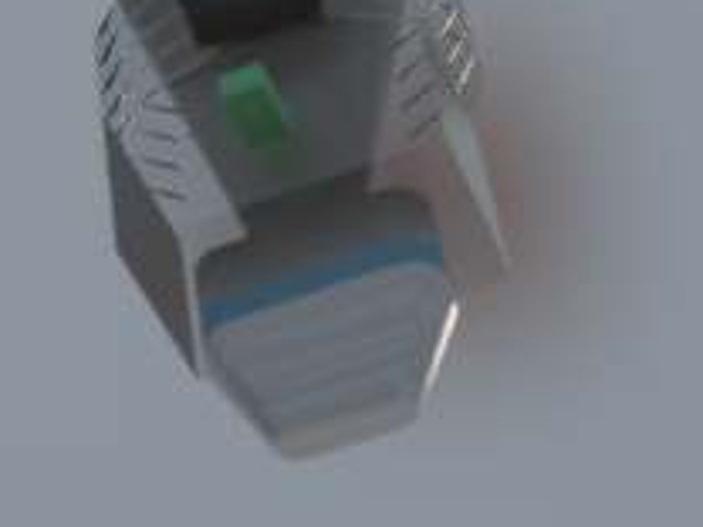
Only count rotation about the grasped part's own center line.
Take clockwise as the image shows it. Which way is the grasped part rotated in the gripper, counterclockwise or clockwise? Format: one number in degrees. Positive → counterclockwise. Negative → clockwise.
11

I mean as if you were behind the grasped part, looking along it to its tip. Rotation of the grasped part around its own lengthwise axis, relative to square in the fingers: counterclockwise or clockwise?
Clockwise

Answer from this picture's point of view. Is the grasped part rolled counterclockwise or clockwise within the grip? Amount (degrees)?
Counterclockwise, 11 degrees
